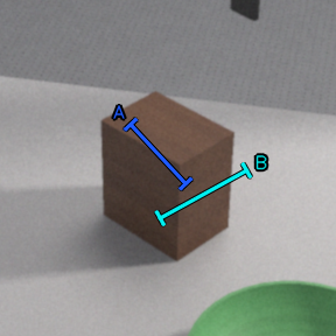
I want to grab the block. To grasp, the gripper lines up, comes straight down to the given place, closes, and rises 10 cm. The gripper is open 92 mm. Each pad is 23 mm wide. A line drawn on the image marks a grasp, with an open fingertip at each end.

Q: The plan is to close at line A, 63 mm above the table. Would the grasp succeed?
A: No
